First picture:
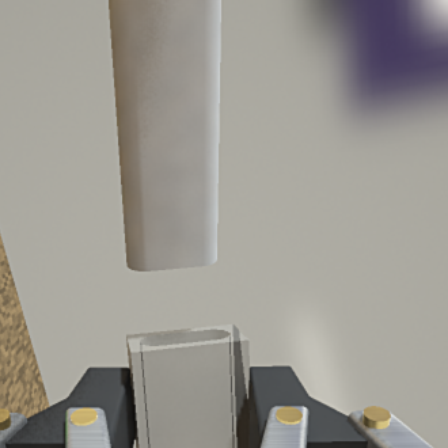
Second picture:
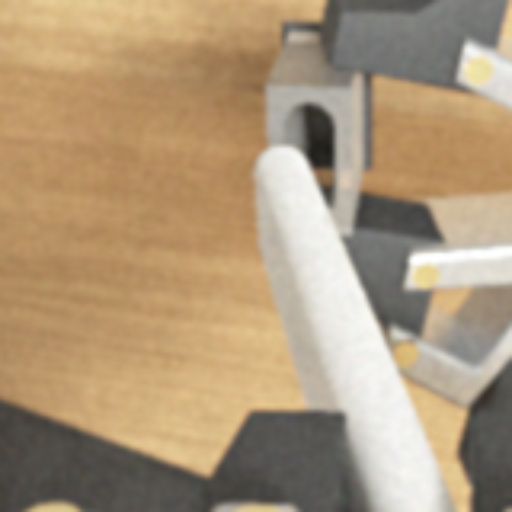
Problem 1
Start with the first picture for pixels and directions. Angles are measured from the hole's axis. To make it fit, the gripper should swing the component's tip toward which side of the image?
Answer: Right
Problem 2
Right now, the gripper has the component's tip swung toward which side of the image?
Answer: Left
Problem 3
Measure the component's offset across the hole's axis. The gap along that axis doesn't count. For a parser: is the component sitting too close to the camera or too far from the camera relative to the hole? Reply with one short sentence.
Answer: It is too far from the camera.
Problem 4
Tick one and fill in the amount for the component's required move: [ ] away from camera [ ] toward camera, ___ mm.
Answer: Toward camera, 2.1 mm
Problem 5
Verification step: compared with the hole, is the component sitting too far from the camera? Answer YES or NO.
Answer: YES
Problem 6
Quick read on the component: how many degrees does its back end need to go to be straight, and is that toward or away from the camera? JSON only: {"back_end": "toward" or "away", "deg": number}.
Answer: {"back_end": "away", "deg": 14}
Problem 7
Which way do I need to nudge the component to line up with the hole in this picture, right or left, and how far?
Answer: Right, 1.8 mm
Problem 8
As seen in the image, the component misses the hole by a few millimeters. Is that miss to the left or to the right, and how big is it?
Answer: To the left, 1.8 mm
